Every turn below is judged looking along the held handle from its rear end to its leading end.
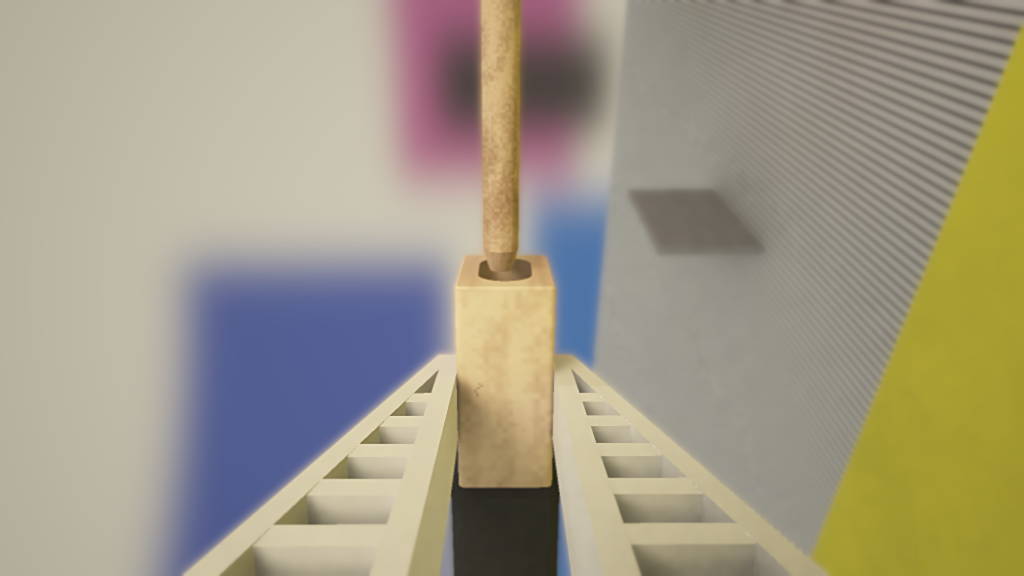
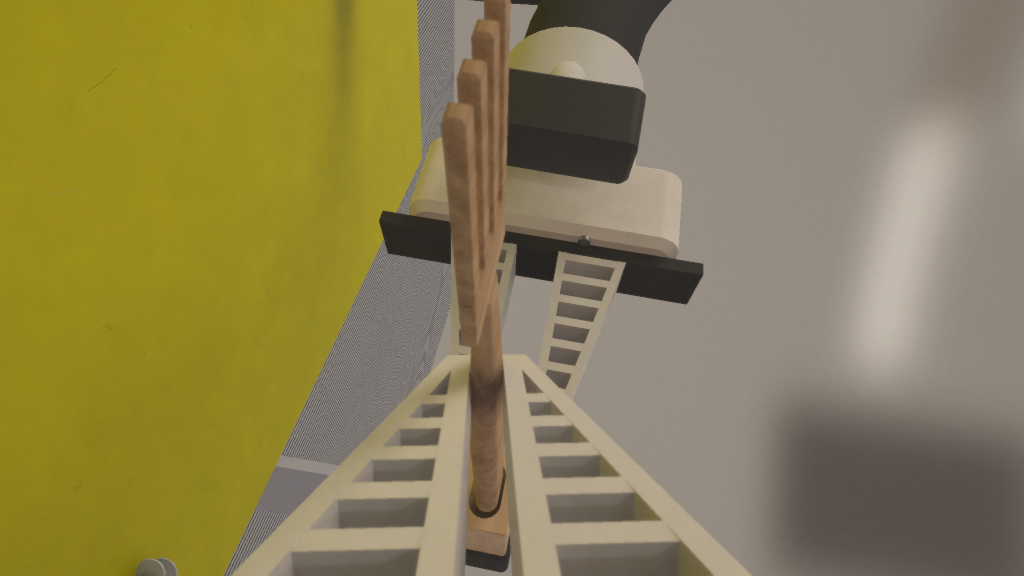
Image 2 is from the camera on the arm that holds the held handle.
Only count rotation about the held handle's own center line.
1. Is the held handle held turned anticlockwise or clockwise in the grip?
clockwise
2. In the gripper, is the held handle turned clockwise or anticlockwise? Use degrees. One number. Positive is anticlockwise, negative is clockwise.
-12
